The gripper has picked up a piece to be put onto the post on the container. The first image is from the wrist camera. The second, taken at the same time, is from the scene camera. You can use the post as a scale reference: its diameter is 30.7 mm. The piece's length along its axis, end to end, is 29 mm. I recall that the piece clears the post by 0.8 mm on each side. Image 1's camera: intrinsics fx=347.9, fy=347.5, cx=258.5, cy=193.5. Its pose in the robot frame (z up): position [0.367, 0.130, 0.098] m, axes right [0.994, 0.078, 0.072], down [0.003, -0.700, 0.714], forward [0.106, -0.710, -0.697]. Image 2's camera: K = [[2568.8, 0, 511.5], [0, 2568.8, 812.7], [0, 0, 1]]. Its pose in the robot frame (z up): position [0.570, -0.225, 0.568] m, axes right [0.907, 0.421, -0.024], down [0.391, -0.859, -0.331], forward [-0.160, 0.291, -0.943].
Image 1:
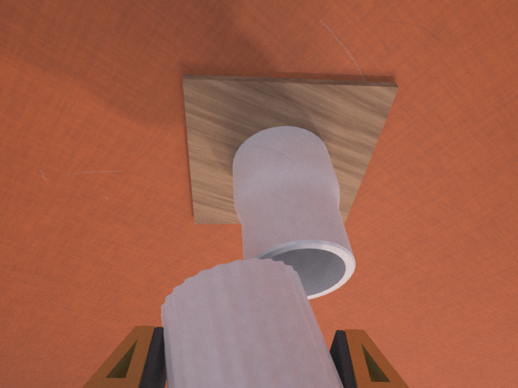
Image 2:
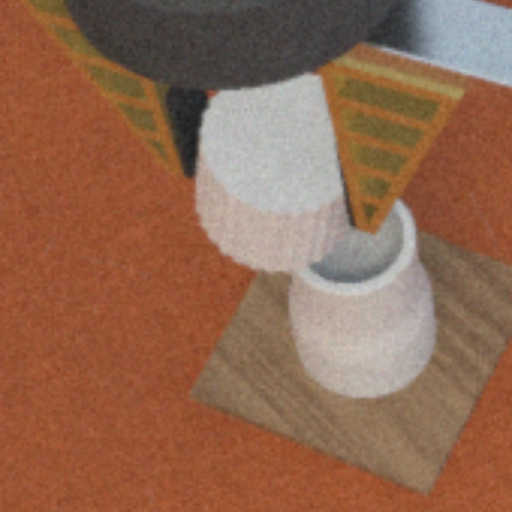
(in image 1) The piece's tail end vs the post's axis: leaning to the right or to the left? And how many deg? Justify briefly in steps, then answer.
Leading end at (232, 299)
20 mm back along its center line: (252, 380)
If it were straight, that would be at (234, 383)
The difference has a component of 17.9 px to the right
At about 4.52 px/mm, that's 17.9 / 4.52 = 4.0 mm
Its tail end leans asin(4.0 / 20) = 12° that way, so its leading end points to the left
=> 12° right
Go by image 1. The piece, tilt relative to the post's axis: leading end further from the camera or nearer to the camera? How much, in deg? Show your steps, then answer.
If it were straight, the piece would be seen about 62° from end-on
It's seen about 64° from end-on
Its tail end leans 64 - 62 = 2° further from the camera, so its leading end points nearer to the camera
=> 2° nearer
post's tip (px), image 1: (300, 275)
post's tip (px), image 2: (350, 236)
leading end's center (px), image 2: (273, 200)
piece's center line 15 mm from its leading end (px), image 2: (278, 169)
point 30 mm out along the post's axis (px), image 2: (339, 163)
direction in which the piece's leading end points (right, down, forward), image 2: [-0.16, 0.24, 0.96]
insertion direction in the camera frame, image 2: [0.02, 0.33, 0.94]
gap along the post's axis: 5.7 mm
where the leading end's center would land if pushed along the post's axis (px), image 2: (276, 214)
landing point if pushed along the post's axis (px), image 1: (232, 280)
